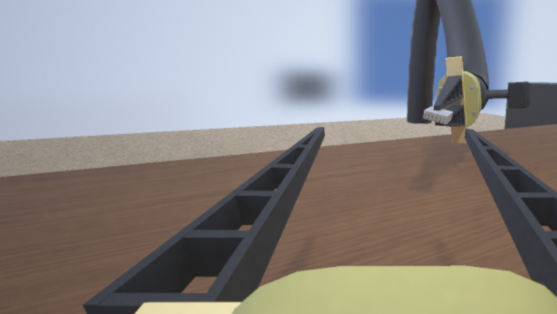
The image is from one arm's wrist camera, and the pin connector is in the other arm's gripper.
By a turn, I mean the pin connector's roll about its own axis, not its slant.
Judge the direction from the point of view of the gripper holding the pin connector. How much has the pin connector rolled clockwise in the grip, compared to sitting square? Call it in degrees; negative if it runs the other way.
-17

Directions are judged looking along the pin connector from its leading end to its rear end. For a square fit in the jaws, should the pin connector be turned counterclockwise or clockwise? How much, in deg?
17° counterclockwise

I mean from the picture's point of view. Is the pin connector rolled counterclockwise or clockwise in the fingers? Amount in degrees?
17° clockwise
